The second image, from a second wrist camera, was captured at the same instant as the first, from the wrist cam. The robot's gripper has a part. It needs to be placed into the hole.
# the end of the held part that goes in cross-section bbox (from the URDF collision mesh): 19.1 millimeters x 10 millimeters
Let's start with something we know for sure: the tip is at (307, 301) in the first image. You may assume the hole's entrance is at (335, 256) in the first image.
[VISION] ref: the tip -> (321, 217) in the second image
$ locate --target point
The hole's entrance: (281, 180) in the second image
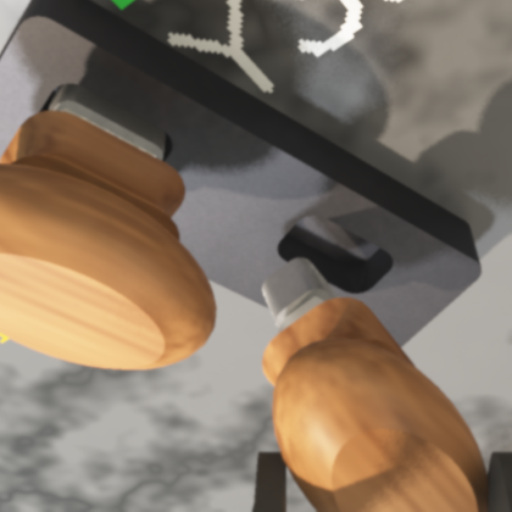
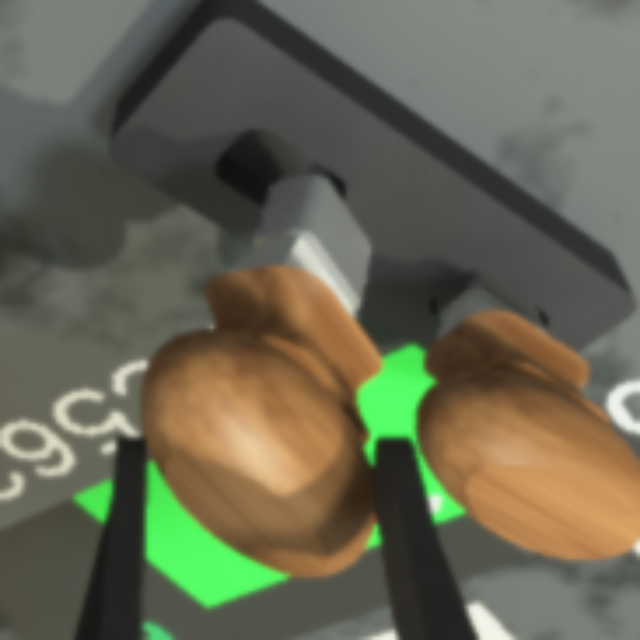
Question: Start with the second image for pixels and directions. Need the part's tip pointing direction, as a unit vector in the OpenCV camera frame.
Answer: [0.27, -0.71, 0.65]
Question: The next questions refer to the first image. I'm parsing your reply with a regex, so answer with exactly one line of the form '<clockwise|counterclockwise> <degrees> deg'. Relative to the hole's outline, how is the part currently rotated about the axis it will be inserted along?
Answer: clockwise 23 deg
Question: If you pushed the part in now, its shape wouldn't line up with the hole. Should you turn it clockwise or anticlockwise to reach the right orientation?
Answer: Turn it anticlockwise.
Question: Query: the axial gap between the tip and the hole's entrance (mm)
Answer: 10.8 mm
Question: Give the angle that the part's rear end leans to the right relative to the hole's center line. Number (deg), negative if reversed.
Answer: +14
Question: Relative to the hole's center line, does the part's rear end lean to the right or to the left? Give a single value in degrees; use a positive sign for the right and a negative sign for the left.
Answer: +14
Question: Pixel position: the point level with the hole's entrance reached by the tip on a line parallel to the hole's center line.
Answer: (305, 260)
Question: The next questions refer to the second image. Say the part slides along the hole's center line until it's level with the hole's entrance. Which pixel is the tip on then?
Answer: (316, 176)
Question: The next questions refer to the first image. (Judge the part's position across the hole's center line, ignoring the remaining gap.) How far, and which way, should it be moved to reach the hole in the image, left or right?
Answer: 5.8 mm right
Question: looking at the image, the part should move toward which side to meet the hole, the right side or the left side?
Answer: the right side
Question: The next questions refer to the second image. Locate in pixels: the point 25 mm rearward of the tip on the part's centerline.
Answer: (289, 350)
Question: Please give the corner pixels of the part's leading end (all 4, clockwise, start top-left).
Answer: (267, 183), (322, 171), (374, 249), (320, 258)
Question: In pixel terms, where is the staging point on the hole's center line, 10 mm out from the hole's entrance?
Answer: (283, 217)
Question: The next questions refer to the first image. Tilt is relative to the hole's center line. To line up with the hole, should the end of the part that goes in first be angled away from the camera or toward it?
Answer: toward
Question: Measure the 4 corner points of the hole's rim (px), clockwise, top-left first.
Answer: (308, 209), (401, 259), (360, 299), (269, 252)
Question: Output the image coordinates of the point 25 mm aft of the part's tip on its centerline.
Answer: (349, 385)
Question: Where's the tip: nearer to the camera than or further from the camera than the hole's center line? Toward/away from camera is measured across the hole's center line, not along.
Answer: further
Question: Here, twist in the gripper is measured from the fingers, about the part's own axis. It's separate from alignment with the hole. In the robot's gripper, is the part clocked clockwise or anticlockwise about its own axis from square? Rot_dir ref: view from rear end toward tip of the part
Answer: anticlockwise
